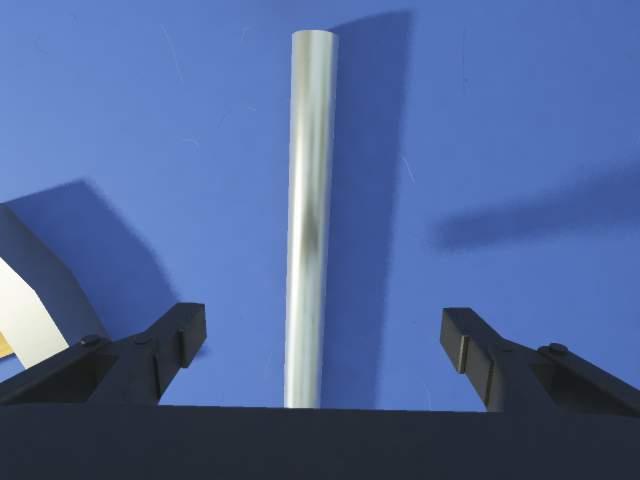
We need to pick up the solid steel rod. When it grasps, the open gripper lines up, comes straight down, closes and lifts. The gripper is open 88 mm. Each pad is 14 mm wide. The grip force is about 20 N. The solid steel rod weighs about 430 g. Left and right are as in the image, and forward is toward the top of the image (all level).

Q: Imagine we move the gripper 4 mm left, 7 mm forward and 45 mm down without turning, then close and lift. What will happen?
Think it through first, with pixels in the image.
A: Open fingertips: (225, 265) and (406, 268)
Their height above the table: 7 mm
Way in: clear.
The fingers overlap it by 12 mm from their tips.
Width at the pads: 18 mm
Once gripped, the pads press on it head-on.
Weight: about 430 g
Center of mass: (307, 255), 6 mm horizontally from the middle of where it's gripped
The pads can hold that.
Answer: It's held firmly, and lifts cleanly.
